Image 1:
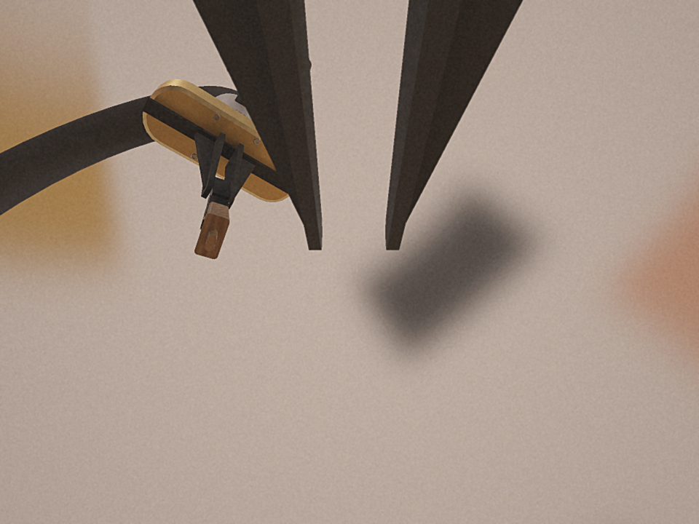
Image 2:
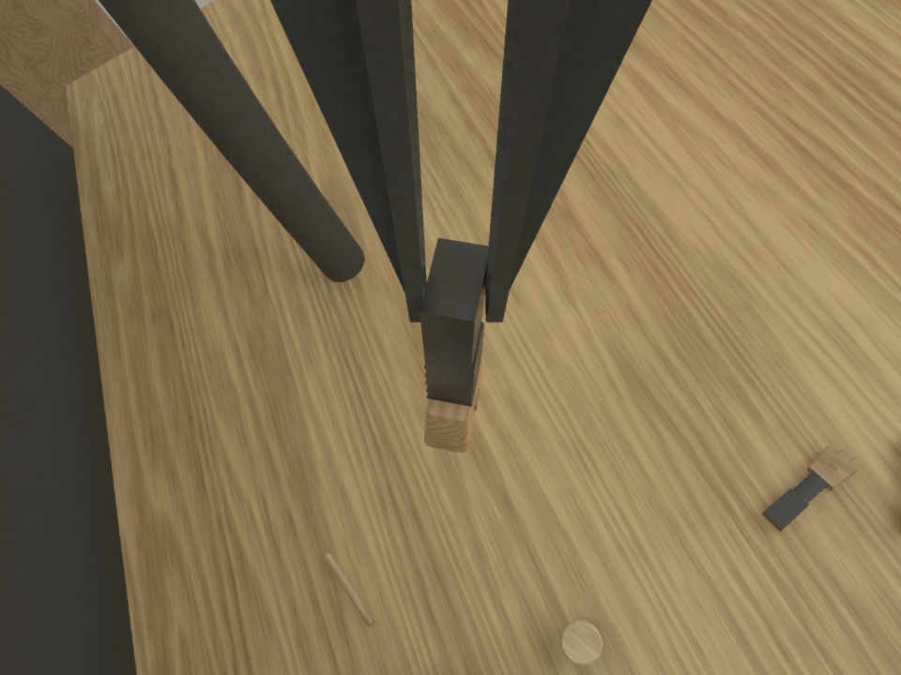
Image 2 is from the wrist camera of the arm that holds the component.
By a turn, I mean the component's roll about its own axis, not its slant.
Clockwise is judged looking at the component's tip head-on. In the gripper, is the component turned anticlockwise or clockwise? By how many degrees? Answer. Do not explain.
11° anticlockwise
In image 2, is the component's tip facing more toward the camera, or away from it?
Away
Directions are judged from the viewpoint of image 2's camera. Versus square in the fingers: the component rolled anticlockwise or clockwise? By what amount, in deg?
11° clockwise
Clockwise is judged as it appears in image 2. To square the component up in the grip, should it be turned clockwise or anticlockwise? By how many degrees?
11° anticlockwise
